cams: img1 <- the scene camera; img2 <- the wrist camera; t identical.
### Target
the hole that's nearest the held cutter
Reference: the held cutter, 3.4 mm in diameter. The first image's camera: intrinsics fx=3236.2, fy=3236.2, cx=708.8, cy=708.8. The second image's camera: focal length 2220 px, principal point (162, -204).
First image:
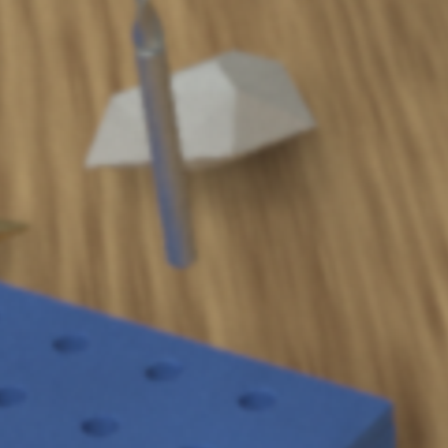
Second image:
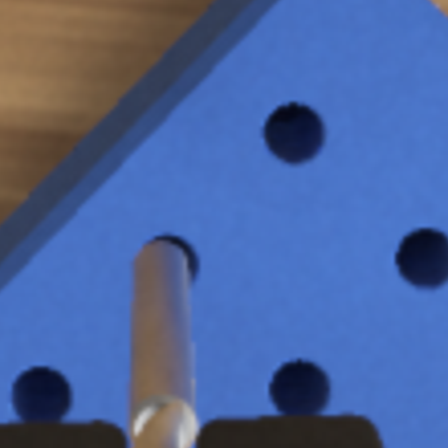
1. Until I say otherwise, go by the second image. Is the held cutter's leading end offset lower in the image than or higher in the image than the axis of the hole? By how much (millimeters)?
higher, 3.2 mm
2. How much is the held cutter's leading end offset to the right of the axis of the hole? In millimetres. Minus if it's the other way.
-0.5
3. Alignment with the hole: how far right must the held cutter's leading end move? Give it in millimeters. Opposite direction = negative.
0.5
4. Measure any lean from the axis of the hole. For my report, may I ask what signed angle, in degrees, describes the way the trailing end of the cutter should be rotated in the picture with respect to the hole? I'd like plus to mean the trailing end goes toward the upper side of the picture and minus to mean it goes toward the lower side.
+3°
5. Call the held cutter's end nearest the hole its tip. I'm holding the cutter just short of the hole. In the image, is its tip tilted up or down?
Up
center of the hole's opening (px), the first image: (163, 370)
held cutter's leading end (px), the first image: (182, 261)
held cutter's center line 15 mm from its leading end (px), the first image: (164, 140)
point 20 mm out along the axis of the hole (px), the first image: (148, 213)
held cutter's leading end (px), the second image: (160, 266)
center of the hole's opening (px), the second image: (166, 265)
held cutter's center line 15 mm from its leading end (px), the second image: (161, 351)
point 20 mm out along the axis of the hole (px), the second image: (170, 351)
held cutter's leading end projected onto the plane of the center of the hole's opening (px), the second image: (158, 217)
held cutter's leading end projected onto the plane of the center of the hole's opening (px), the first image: (191, 363)
